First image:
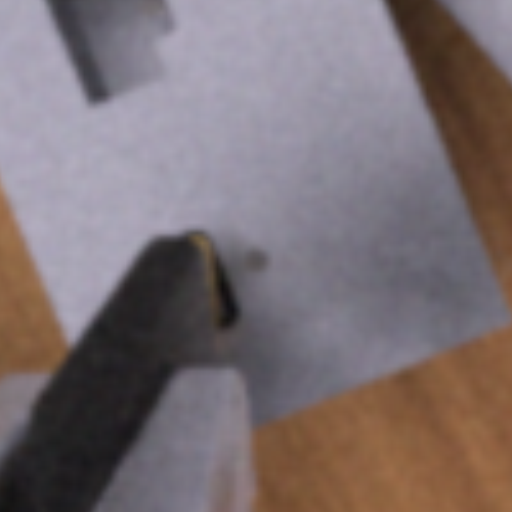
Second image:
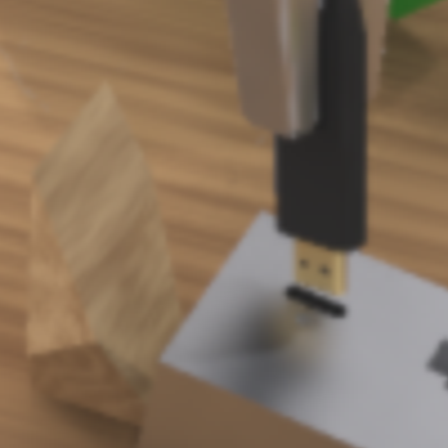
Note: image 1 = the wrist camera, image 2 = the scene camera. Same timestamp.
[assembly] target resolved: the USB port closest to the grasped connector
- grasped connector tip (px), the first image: (200, 281)
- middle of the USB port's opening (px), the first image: (207, 280)
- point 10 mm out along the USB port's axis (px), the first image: (192, 280)
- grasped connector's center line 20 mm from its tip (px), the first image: (143, 378)
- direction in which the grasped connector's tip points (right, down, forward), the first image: [0.00, -0.37, 0.93]
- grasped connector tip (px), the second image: (320, 287)
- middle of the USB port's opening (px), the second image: (315, 301)
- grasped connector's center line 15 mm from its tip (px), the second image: (320, 182)
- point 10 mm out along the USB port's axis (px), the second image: (331, 246)
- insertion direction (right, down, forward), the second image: [-0.13, 0.75, 0.65]
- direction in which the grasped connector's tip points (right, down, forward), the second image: [0.04, 0.92, 0.38]
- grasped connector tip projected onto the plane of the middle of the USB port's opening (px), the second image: (316, 300)
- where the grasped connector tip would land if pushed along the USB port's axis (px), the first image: (204, 281)
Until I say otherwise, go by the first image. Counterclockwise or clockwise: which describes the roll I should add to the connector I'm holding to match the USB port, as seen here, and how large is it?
Counterclockwise, 20°.
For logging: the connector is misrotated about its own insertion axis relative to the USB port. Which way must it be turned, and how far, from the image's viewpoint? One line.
counterclockwise 20 degrees
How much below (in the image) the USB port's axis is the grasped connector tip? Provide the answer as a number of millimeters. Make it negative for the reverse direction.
0.1
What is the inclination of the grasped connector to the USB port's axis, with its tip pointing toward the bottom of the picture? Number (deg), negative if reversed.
-20
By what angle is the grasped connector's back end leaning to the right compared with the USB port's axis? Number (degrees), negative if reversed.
-5
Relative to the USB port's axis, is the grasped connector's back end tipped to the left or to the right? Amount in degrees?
left, 5 degrees
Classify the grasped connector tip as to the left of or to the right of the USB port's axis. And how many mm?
left, 0.3 mm
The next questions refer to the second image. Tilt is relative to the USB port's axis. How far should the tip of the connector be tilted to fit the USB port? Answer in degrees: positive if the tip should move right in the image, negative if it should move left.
-14°
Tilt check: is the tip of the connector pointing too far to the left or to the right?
right
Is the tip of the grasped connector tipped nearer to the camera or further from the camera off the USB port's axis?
nearer
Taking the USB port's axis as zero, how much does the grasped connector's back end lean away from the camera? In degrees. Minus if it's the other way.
16
